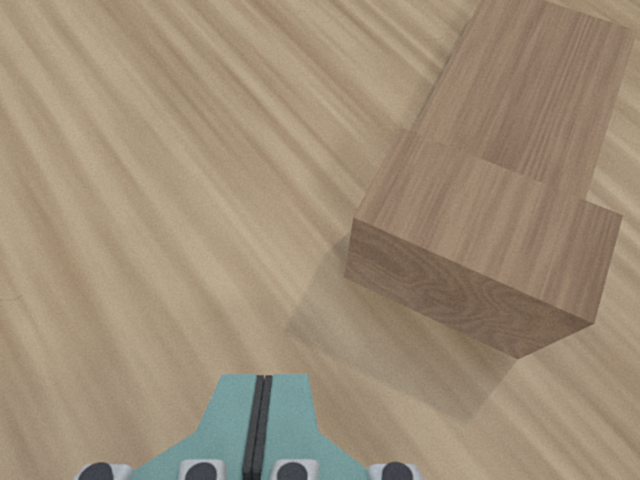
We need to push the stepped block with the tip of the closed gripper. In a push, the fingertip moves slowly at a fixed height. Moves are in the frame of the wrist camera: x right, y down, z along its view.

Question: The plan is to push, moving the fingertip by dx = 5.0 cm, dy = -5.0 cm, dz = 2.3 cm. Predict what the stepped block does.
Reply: It slides along with almost no turn.

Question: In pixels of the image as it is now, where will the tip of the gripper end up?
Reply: (476, 175)
